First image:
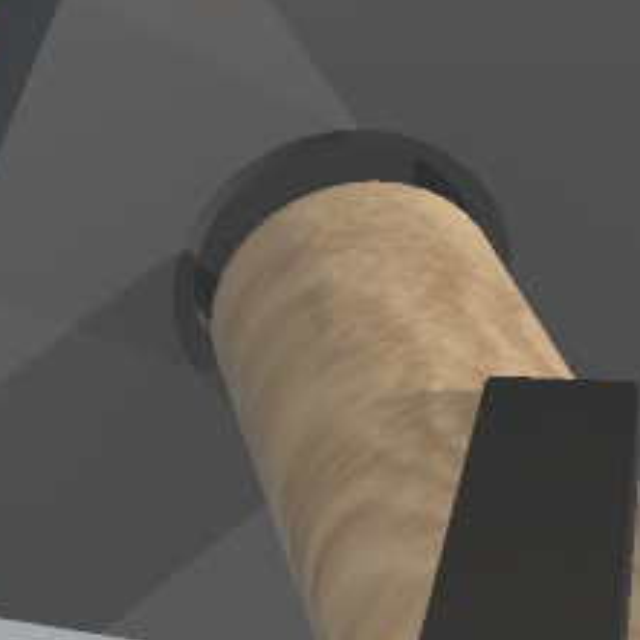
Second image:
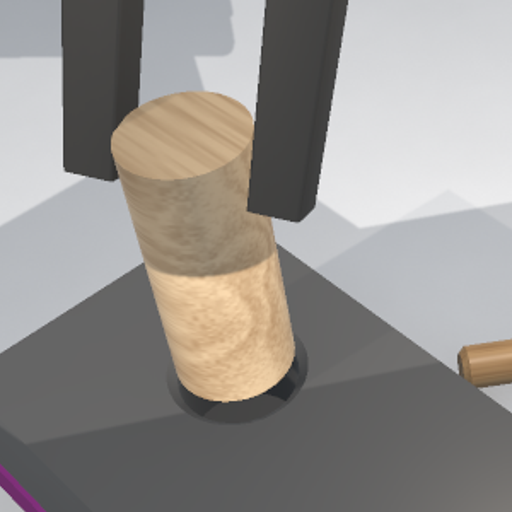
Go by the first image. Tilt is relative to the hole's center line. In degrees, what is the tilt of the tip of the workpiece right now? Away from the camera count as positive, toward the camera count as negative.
-3°
